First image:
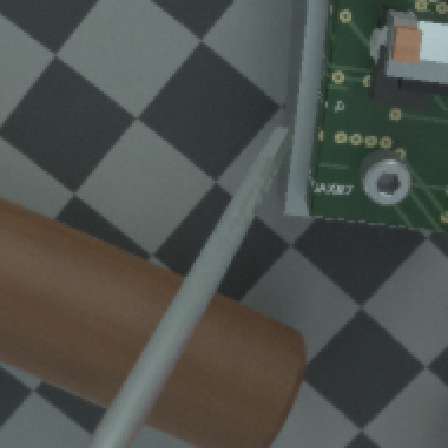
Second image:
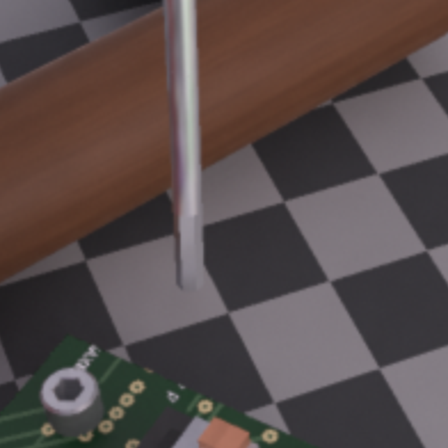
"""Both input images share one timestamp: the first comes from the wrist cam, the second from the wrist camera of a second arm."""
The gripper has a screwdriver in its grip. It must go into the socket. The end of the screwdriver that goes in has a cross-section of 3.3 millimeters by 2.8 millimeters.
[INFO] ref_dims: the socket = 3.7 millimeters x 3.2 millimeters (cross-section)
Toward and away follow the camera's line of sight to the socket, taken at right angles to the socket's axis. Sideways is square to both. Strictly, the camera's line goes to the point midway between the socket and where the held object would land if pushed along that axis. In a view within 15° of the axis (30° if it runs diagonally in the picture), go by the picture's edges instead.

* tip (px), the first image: (282, 136)
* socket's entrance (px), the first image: (388, 184)
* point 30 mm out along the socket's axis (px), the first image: (430, 284)
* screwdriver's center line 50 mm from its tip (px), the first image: (165, 347)
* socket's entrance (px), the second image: (68, 389)
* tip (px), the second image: (190, 286)
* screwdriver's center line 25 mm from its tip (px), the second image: (182, 81)
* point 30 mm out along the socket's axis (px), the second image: (10, 205)
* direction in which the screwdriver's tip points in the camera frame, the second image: [0.06, 0.80, 0.60]
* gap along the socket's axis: 5 mm
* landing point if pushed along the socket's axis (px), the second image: (194, 315)
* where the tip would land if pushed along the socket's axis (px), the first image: (279, 123)

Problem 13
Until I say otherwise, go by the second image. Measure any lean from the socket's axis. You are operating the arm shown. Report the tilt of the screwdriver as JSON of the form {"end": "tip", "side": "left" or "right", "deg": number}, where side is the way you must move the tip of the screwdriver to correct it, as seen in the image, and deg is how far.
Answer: {"end": "tip", "side": "right", "deg": 7}

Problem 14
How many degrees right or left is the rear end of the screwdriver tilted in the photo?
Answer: 7° right.

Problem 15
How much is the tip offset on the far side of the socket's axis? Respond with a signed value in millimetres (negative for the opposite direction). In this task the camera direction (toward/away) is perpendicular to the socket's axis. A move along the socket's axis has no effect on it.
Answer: 7

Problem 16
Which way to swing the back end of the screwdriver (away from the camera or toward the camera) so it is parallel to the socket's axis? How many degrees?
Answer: toward, 16°

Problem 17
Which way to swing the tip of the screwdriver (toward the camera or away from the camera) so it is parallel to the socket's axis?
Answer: away

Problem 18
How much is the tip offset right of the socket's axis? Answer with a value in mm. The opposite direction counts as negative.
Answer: 17
